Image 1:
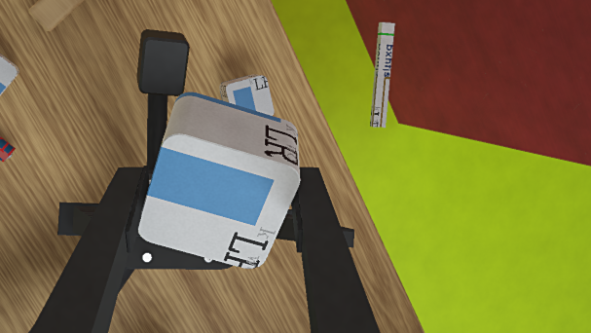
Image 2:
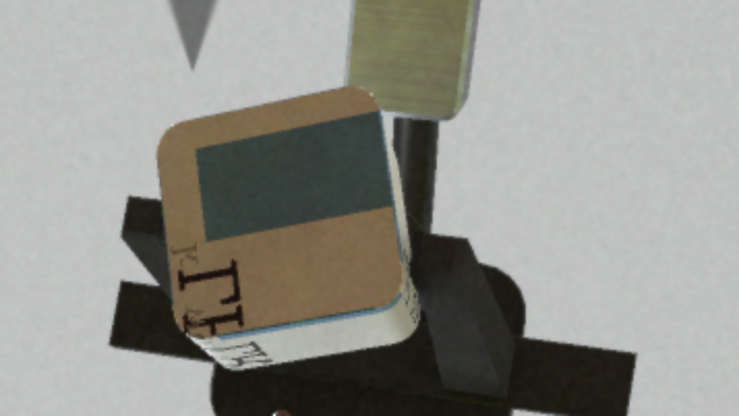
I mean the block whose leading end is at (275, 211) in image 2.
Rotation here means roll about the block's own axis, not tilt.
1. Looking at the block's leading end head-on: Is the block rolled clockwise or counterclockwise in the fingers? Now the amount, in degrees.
counterclockwise, 18°

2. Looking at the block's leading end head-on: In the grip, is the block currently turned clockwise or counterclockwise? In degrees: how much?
counterclockwise, 18°

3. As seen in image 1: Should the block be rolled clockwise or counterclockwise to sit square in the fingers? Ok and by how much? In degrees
counterclockwise, 18°
